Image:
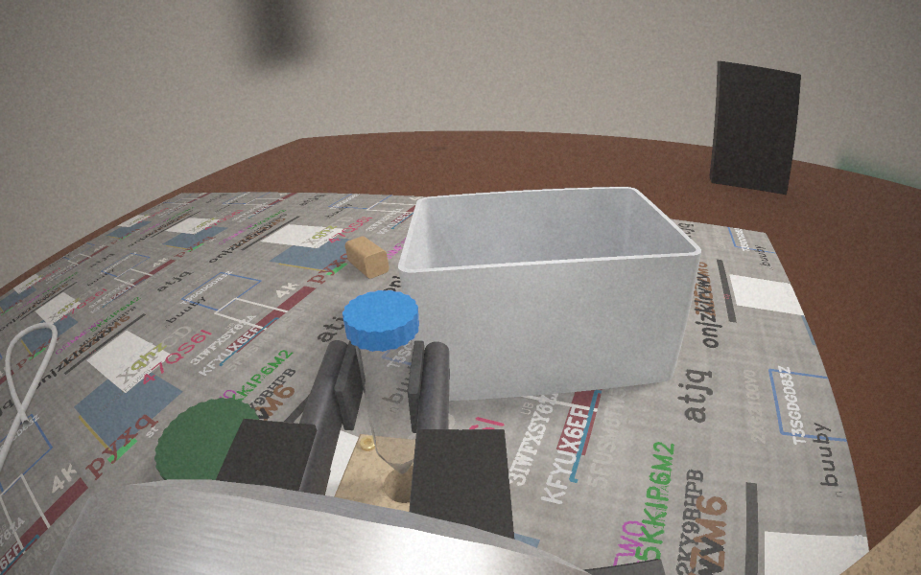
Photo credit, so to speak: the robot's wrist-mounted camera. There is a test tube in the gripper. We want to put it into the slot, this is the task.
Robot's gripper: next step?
Swing the test tube's rear end 4° left, pivoting on its tip. Then push it straight in.

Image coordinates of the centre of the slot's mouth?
(406, 482)

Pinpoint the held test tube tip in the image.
(402, 469)

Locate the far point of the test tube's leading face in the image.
(401, 465)

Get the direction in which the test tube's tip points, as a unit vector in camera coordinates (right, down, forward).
[0.00, 0.86, 0.51]

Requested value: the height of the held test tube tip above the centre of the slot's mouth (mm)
6.9

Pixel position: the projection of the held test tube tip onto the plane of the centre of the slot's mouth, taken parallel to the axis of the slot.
(406, 481)

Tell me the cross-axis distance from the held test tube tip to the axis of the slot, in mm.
0.4
